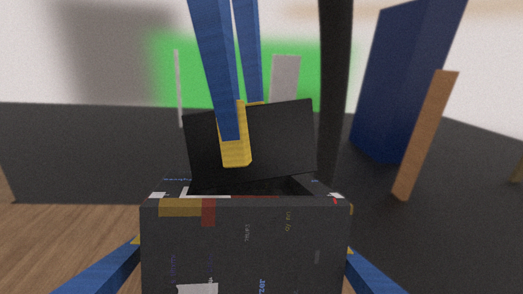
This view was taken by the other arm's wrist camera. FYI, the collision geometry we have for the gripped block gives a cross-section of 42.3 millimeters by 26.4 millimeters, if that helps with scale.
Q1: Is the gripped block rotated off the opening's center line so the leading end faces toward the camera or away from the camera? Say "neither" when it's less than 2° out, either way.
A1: neither
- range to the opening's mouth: 8.9 cm
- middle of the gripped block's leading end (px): [252, 171]
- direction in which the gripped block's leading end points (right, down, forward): [0.13, 0.98, 0.18]
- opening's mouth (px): [247, 183]
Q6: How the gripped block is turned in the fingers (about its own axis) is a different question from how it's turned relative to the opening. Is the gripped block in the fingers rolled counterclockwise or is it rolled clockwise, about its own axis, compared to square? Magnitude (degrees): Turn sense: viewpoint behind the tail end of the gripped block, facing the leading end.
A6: 20.5° counterclockwise
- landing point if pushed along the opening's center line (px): [251, 181]
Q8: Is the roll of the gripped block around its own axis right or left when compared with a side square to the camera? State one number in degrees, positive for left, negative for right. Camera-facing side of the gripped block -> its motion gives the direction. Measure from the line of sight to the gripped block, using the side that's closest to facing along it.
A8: -5.9
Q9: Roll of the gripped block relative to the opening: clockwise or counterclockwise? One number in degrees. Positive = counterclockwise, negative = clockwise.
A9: -1.3
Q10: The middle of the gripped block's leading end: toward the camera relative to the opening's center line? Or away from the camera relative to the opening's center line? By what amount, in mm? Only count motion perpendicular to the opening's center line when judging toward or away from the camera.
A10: 2 mm away
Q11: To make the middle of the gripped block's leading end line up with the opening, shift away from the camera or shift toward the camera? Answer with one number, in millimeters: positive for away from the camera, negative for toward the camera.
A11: -2
